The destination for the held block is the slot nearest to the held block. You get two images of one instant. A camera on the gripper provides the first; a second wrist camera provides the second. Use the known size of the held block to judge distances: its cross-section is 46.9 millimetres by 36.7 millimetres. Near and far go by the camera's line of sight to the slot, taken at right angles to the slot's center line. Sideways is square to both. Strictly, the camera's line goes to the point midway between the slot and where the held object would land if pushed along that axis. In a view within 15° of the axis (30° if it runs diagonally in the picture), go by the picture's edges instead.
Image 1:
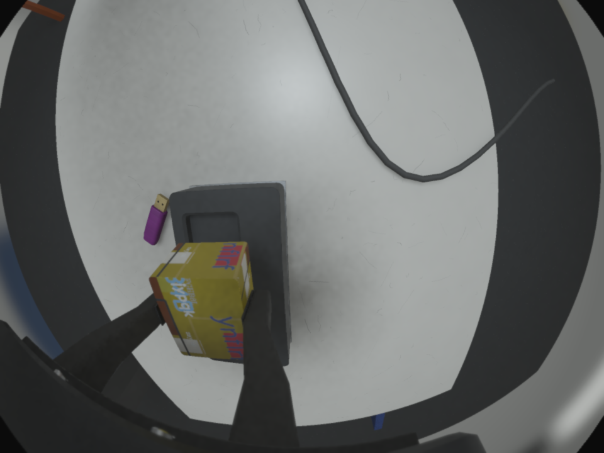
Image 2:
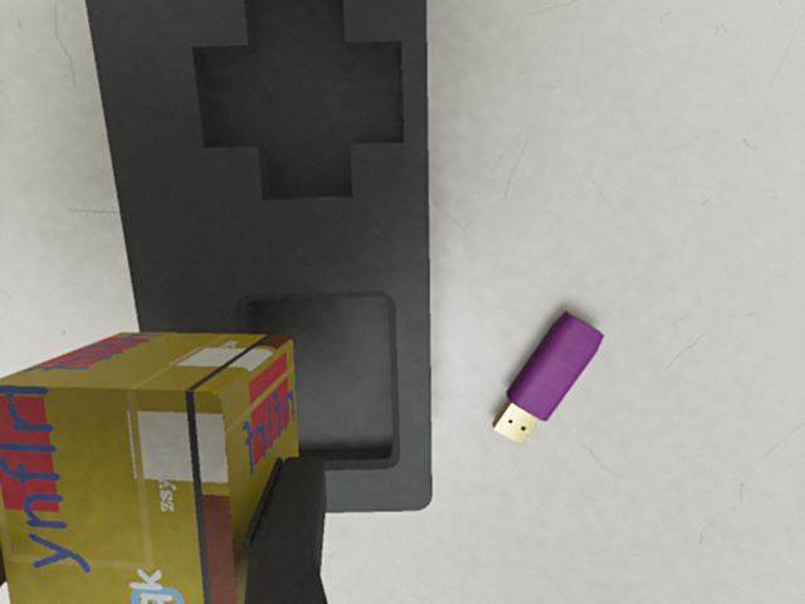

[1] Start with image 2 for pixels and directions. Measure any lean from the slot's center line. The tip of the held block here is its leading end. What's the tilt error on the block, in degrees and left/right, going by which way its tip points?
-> 7.5° right

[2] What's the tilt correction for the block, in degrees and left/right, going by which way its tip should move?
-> 7.5° left

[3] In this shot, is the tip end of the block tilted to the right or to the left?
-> It's tilted to the right.

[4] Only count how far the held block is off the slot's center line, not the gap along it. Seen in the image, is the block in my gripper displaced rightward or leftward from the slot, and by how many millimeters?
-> Leftward, 16.4 mm

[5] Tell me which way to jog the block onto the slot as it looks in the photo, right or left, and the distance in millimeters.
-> Right, 16.4 millimeters

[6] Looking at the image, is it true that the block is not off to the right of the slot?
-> Yes
